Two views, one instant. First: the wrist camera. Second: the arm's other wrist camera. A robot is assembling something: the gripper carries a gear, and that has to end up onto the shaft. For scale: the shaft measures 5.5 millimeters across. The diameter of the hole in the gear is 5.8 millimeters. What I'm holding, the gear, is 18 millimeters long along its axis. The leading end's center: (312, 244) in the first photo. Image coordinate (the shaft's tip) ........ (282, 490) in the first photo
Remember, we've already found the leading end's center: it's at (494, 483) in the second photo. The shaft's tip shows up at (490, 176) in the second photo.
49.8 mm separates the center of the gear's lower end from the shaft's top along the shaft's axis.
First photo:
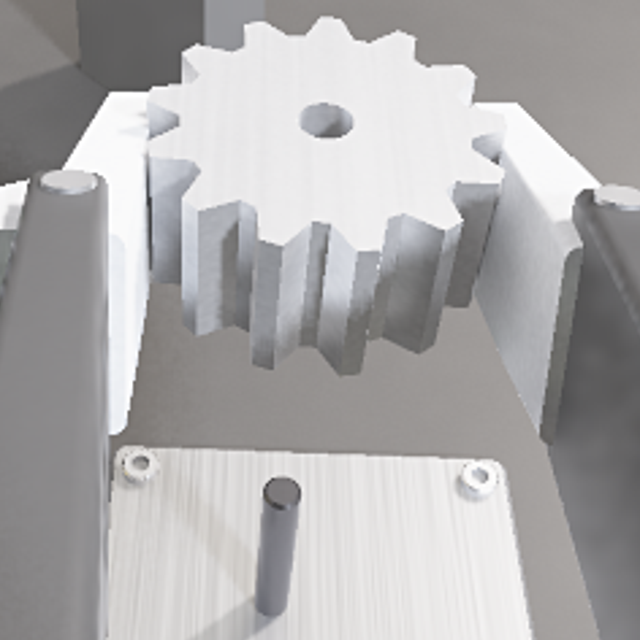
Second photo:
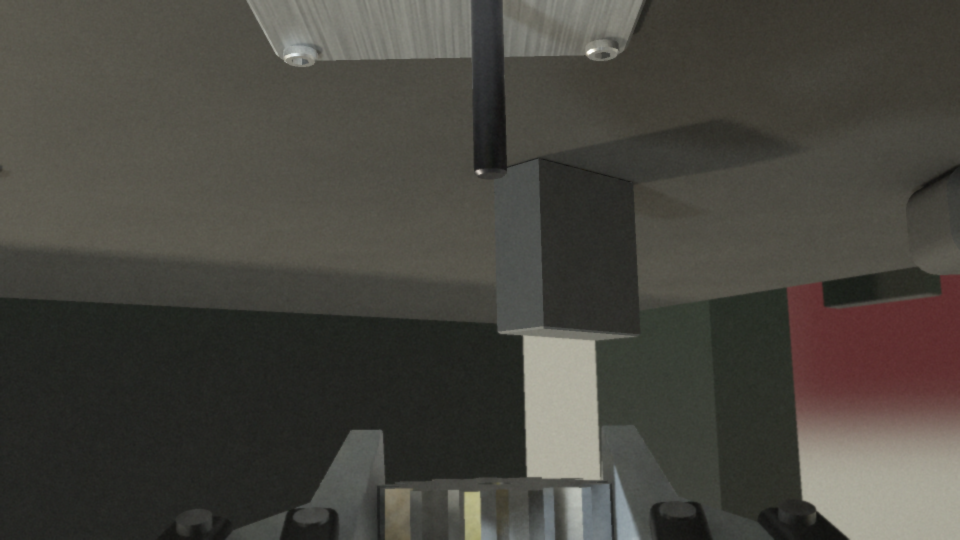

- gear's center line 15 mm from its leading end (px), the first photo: (323, 143)
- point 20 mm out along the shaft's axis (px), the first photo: (291, 405)
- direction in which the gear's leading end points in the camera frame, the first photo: [-0.04, 0.74, 0.68]
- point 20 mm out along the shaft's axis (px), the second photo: (493, 295)
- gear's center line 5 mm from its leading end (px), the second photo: (494, 516)
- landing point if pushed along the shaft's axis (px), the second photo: (487, 176)
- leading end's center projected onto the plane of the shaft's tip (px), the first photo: (286, 491)
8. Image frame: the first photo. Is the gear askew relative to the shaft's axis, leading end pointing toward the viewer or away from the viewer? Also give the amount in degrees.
0°
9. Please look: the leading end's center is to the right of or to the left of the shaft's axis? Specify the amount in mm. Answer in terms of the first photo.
right, 0.5 mm
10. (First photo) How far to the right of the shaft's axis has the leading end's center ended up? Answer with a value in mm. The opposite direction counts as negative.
+0.5
